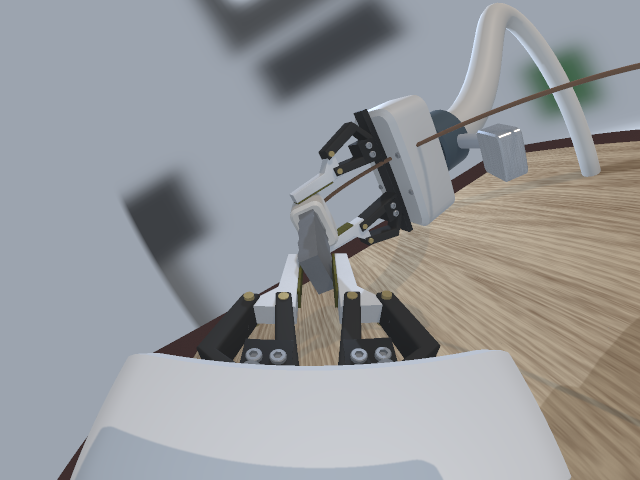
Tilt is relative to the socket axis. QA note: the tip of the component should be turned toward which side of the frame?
Right
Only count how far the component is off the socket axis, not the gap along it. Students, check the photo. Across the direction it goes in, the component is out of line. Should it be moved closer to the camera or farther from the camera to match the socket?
Farther
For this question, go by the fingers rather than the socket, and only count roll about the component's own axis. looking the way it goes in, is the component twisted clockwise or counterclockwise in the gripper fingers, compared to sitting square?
counterclockwise
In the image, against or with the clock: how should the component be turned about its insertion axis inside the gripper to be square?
with the clock
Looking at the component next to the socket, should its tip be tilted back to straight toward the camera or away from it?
Its tip should be tilted back away from the camera.
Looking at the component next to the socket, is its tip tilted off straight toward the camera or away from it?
Its tip is tilted off toward the camera.
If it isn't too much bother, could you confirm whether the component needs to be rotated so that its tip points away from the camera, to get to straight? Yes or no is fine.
Yes
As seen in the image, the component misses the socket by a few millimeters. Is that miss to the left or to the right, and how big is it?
To the left, 1.5 mm
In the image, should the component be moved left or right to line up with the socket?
Right
